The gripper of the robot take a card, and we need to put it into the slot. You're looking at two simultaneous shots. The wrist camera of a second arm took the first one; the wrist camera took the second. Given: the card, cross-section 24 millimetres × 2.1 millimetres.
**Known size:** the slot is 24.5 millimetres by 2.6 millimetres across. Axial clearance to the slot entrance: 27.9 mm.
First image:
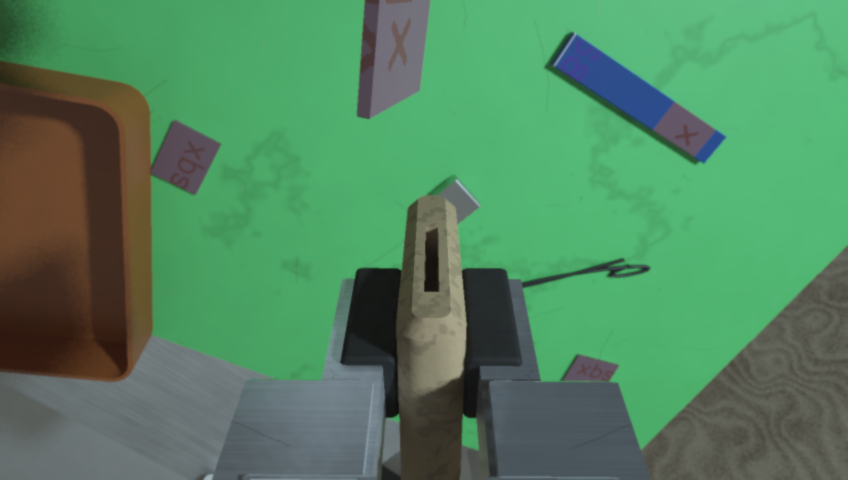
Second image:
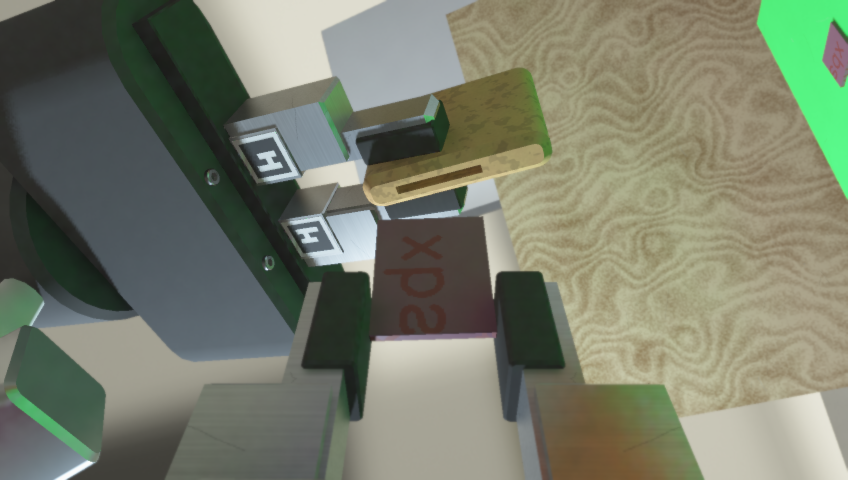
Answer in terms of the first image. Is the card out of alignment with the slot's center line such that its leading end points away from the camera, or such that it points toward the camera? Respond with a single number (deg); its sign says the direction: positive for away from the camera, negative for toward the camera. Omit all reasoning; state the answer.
0
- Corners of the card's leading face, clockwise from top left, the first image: [356, 117], [408, 89], [419, 91], [369, 119]
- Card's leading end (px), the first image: [391, 103]
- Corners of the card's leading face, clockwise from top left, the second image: [377, 219], [483, 215], [482, 222], [378, 225]
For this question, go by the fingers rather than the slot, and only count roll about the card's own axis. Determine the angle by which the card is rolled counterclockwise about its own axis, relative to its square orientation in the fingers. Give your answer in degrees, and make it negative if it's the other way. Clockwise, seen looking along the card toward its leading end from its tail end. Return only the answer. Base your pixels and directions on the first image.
2
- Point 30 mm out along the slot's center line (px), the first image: [432, 90]
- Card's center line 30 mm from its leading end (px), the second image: [432, 328]
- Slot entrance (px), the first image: [431, 256]
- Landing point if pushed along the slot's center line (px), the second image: [433, 158]
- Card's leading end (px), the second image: [430, 220]
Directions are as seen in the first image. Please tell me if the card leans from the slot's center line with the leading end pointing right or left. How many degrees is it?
Left, 7°
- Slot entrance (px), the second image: [438, 179]
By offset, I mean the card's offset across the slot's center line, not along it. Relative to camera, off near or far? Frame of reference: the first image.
Far
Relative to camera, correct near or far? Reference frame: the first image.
Near
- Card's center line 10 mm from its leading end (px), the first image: [397, 38]
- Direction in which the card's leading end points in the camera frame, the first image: [-0.12, 0.89, 0.45]
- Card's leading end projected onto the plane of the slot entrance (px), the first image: [396, 254]
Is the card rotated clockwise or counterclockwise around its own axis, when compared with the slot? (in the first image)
Clockwise
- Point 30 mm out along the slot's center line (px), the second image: [436, 248]
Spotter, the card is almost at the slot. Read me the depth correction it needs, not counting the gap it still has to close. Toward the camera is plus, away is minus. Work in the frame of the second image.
-6 mm
